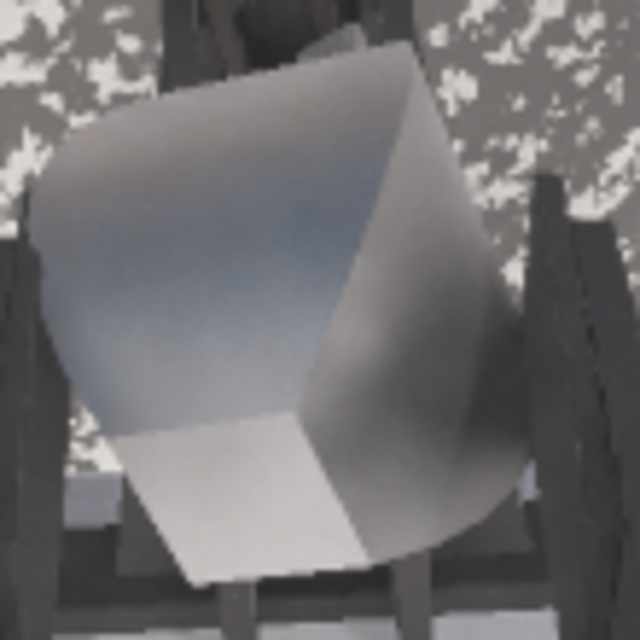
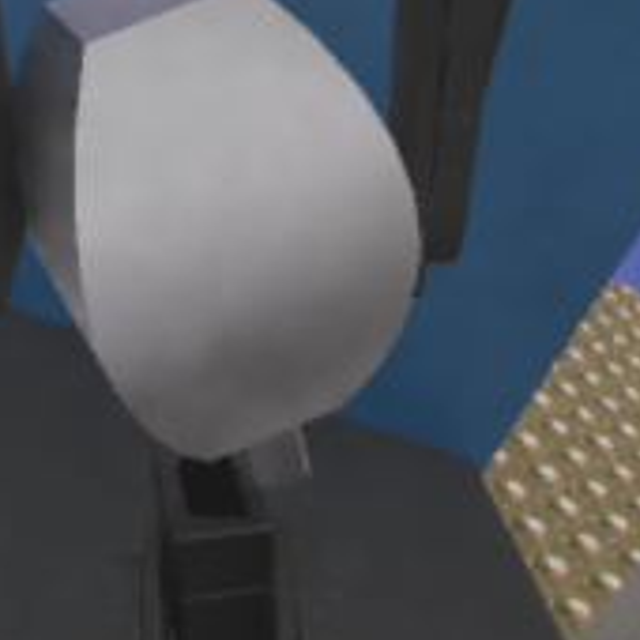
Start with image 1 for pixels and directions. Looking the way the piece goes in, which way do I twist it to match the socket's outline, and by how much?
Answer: Clockwise, 9°
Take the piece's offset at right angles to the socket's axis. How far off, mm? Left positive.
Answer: -6.3 mm
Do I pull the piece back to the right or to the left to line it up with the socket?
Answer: left
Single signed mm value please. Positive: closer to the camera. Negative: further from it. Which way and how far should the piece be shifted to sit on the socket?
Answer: 1.3
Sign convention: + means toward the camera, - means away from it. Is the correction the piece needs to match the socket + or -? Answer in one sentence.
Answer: The correction is +.
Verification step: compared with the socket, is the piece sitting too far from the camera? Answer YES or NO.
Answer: YES
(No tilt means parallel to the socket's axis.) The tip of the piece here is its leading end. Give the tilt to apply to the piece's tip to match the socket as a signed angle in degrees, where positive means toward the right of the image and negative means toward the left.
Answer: -12°
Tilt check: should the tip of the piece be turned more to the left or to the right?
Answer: left
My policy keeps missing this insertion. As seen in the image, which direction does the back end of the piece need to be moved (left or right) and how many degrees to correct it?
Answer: Right, 12 degrees
